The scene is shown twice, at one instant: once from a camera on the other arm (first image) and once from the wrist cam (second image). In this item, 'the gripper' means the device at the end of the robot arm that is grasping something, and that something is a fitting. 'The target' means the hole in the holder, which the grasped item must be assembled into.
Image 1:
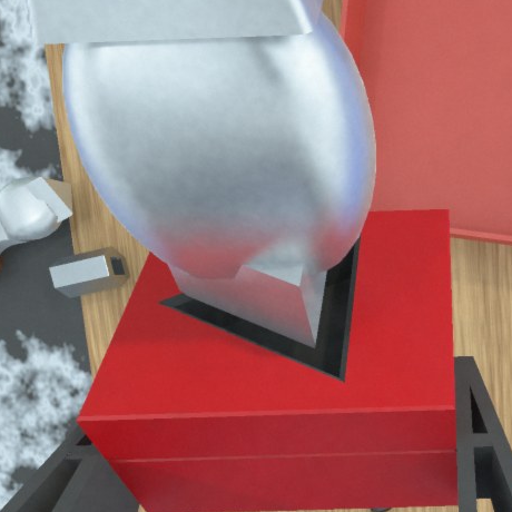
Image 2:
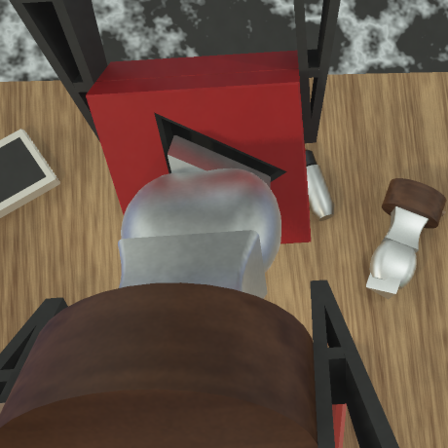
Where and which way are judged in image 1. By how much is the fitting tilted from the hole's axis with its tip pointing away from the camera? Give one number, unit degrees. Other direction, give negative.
0
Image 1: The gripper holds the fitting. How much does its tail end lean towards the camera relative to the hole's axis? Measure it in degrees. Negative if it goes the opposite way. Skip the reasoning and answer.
0
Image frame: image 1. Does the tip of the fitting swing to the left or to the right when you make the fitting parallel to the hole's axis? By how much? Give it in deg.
0 degrees
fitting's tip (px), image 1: (278, 292)
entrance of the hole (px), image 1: (288, 298)
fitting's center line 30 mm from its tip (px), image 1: (211, 73)
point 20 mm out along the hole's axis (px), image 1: (251, 169)
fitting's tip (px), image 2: (214, 178)
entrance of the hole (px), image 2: (209, 176)
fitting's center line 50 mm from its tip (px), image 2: (186, 316)
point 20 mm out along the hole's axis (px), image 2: (199, 220)
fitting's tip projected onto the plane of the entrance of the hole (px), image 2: (214, 176)
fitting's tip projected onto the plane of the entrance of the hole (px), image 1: (279, 298)
